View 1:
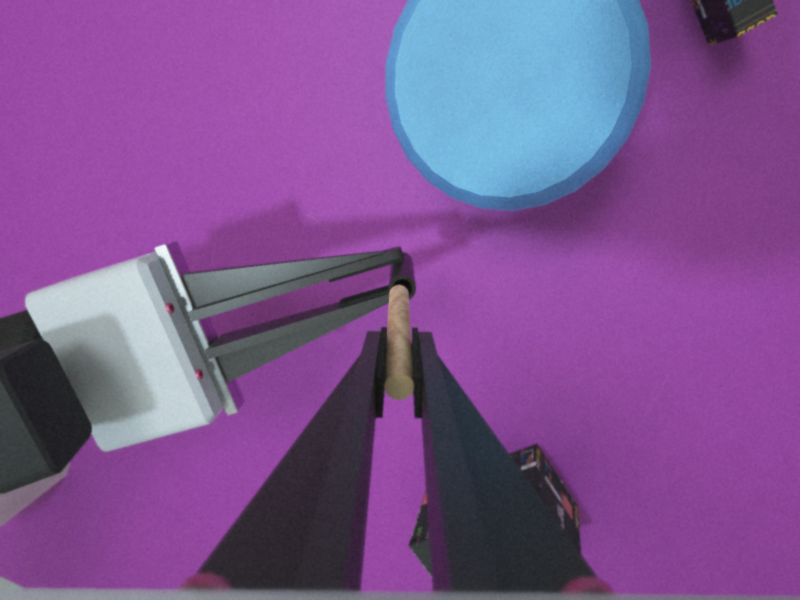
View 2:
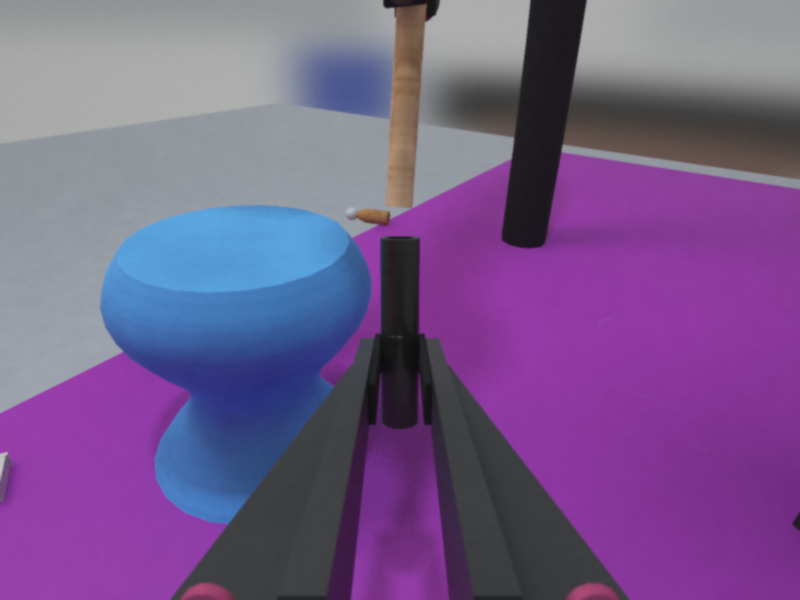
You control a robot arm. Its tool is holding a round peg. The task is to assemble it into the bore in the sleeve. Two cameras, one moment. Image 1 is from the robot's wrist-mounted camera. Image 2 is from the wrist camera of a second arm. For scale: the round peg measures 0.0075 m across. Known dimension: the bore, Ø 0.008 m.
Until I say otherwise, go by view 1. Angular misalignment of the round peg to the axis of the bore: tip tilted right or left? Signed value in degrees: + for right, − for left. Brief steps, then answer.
Tip at [398, 294]
50 mm back along its center line: [399, 346]
If it were straight, that would be at [398, 336]
The difference has a component of 0.8 px right
At about 3.38 px/mm, that's 0.8 / 3.38 = 0.2 mm
Its back end leans asin(0.2 / 50) = 0° that way
So: 0
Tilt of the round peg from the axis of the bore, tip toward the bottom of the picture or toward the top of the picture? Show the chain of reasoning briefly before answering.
Tip at [398, 294]
50 mm back along its center line: [399, 346]
If it were straight, that would be at [398, 336]
The difference has a component of 10.4 px toward the bottom of the picture
At about 3.19 px/mm, that's 10.4 / 3.19 = 3.3 mm
Its back end leans asin(3.3 / 50) = 4° that way, so its tip points toward the top of the picture
So: Up
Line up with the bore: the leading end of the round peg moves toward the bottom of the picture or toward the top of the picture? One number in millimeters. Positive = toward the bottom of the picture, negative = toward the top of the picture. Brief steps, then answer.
Tip at [398, 294], bore at [402, 288]
Gap along the axis ≈ 8.6 mm
Pushed straight in, it lands at [399, 288]
Its miss has a component of 0.2 px toward the bottom of the picture
Scale that way ≈ 2.4 px/mm
Offset = 0.2 / 2.4 = 0.1 mm
So: -0.1
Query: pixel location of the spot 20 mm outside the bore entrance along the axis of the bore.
[402, 301]
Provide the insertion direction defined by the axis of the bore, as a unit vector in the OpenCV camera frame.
[0.00, -0.26, 0.97]
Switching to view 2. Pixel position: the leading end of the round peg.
[398, 206]
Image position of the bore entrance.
[399, 237]
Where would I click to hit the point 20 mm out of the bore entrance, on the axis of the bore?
[399, 163]
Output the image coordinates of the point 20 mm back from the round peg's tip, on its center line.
[403, 129]
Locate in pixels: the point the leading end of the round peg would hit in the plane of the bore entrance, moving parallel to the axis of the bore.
[398, 238]
